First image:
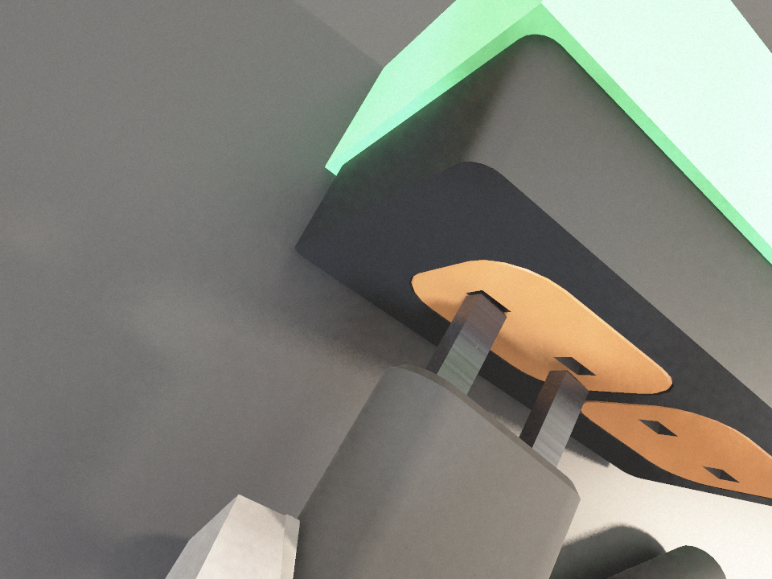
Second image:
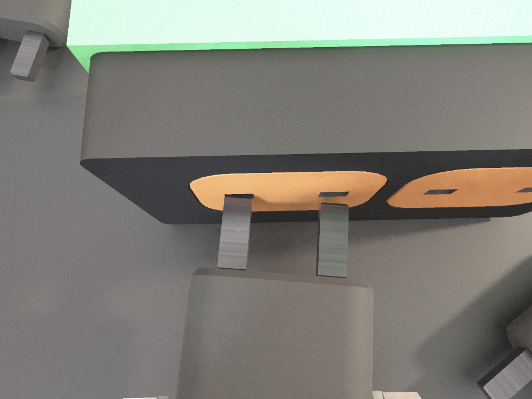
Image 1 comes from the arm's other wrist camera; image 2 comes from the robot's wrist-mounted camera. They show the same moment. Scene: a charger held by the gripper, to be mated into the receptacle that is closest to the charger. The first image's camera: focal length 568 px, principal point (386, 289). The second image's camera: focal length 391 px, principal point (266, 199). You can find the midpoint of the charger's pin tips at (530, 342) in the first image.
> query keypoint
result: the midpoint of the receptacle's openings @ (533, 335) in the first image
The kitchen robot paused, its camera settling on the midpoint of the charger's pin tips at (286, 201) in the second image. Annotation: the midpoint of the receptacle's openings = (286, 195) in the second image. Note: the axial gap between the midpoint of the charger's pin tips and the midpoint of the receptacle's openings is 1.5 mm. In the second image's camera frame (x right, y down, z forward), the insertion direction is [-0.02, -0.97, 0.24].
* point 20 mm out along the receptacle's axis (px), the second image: (289, 282)
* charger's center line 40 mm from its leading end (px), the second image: (273, 387)
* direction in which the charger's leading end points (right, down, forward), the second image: [0.08, -0.97, 0.24]
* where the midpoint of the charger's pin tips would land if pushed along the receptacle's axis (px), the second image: (285, 195)
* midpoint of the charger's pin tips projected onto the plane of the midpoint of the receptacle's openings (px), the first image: (533, 335)
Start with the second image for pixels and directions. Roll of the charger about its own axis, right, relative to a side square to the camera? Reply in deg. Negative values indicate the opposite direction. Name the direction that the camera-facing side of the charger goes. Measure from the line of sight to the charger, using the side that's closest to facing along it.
1.7
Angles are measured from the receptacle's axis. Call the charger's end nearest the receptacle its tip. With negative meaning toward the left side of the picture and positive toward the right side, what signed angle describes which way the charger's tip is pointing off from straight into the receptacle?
+5.6°
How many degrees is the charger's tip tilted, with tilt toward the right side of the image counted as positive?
5.6°
